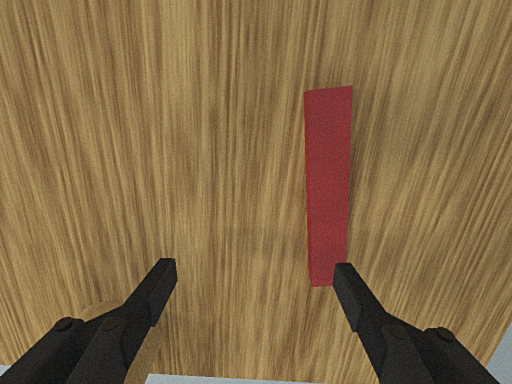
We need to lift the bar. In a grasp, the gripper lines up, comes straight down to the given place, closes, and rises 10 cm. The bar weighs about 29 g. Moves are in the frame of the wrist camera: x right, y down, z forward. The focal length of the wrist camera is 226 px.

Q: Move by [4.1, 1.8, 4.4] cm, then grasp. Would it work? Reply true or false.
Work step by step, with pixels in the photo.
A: Open fingertips: [257, 274] and [370, 277]
Their height above the table: 0.6 cm
Way in: clear.
The fingers overlap it by 0.6 cm from their tips.
Width at the pads: 2.1 cm
Once gripped, the pads press on it head-on.
Weight: about 29 g
Center of mass: [326, 197], 5.7 cm horizontally from the middle of where it's gripped
The pads can hold that.
Answer: true
